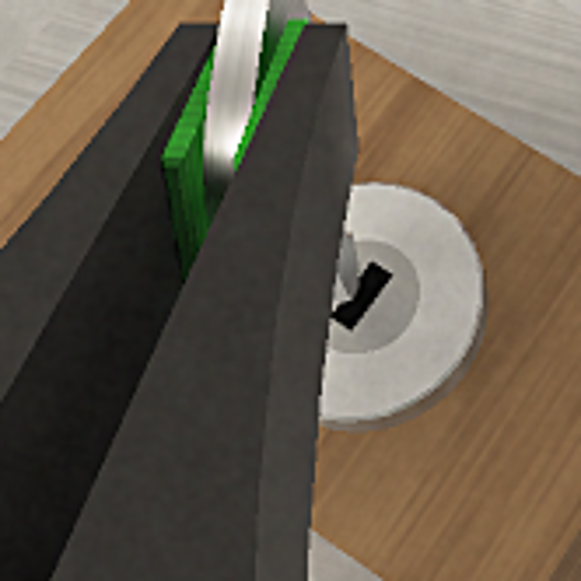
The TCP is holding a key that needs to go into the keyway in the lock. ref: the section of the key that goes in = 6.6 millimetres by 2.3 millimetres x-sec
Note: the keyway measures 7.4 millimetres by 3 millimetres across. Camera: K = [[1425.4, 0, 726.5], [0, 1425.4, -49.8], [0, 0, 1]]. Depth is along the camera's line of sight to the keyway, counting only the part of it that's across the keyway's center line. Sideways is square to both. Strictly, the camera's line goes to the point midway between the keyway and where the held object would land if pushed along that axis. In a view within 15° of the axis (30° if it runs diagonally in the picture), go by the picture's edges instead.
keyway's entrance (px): (361, 296)
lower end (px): (348, 279)
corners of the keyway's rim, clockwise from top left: (371, 260), (393, 275), (351, 332), (329, 317)
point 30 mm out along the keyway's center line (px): (308, 207)
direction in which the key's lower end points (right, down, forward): [-0.07, 0.50, 0.86]
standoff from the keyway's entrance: 3.6 mm
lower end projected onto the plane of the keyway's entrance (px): (353, 288)
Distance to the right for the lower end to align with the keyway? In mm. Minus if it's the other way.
+0.3
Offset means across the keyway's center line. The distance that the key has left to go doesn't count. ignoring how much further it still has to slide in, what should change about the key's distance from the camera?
make it closer
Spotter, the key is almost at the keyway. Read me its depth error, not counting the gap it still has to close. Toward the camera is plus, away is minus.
-1.2 mm
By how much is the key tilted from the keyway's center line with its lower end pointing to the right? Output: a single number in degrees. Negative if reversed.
-1
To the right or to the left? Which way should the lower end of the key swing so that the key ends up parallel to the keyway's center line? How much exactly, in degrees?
1° right
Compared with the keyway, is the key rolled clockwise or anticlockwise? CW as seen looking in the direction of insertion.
anticlockwise
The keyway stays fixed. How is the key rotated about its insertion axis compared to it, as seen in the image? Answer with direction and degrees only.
counterclockwise 33 degrees
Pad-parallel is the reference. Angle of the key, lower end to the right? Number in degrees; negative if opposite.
0
